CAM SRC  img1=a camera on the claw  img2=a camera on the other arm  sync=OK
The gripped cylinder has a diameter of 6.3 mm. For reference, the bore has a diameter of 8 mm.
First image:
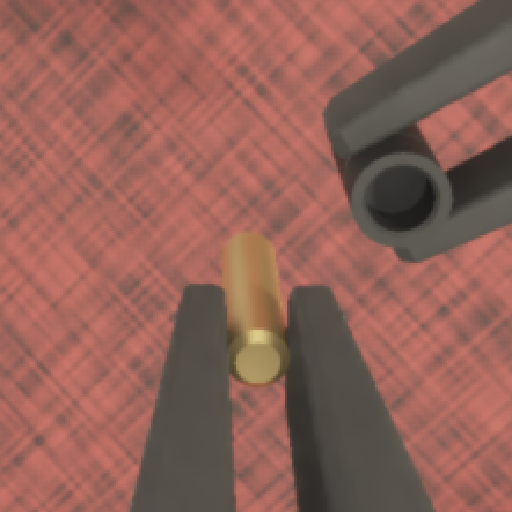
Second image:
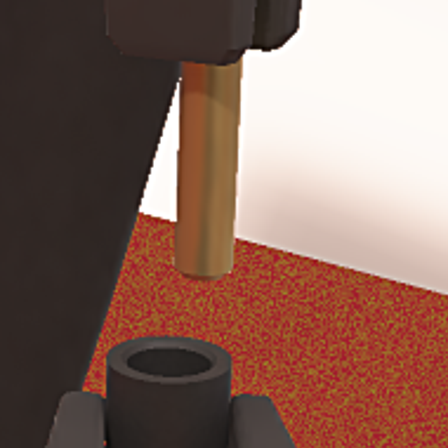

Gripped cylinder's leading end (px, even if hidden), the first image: x=248, y=253
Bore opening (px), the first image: x=401, y=201
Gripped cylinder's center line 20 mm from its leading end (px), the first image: x=254, y=321
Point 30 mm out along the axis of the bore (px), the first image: x=444, y=298
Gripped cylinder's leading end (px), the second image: x=202, y=274
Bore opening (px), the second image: x=169, y=358
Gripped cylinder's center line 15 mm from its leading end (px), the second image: x=208, y=135
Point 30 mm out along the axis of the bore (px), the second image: x=179, y=36
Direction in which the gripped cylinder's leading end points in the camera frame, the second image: [-0.01, 0.93, 0.36]
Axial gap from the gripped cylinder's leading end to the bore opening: 2 mm
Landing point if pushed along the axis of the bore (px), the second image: x=202, y=293
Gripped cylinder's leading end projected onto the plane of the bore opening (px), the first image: x=247, y=247
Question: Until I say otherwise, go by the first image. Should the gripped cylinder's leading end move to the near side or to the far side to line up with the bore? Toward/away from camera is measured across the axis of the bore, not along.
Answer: Near side
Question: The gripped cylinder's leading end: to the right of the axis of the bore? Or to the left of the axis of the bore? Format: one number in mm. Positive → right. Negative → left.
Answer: -19
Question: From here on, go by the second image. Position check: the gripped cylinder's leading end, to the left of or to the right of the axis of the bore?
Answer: Right
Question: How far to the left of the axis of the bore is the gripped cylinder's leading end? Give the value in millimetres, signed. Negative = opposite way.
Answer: -3
